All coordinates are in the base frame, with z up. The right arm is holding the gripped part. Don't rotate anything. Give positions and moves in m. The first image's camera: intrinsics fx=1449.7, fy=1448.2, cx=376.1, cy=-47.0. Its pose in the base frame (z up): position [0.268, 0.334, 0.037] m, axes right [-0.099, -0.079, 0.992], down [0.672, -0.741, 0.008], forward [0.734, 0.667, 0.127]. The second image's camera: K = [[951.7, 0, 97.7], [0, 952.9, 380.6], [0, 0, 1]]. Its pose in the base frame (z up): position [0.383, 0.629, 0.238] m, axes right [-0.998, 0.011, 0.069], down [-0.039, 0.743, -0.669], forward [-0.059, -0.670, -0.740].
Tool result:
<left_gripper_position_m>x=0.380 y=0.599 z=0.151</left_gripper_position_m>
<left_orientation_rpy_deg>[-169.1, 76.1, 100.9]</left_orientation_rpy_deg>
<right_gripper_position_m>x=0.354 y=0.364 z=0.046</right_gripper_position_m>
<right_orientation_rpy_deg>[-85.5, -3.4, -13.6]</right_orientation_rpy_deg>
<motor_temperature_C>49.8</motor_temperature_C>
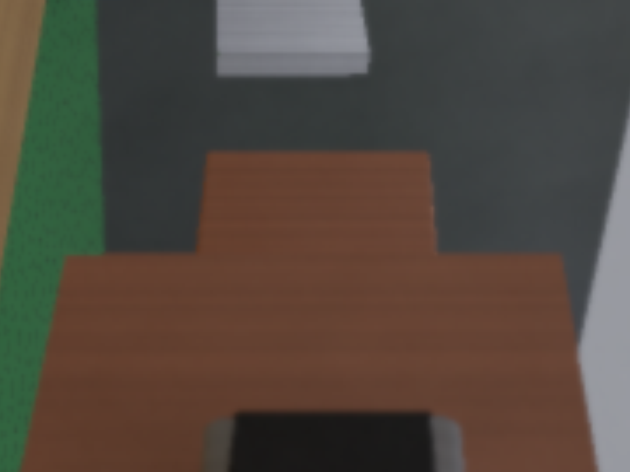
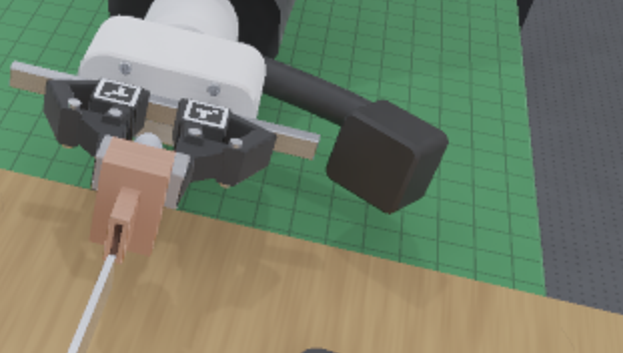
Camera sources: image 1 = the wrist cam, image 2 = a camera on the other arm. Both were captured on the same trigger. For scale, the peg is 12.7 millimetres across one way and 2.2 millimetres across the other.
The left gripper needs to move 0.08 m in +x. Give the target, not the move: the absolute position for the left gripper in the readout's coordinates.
x=0.460 y=0.599 z=0.151
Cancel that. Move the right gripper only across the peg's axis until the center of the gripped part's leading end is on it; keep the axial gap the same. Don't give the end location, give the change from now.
x=-0.002 y=0.000 z=-0.001
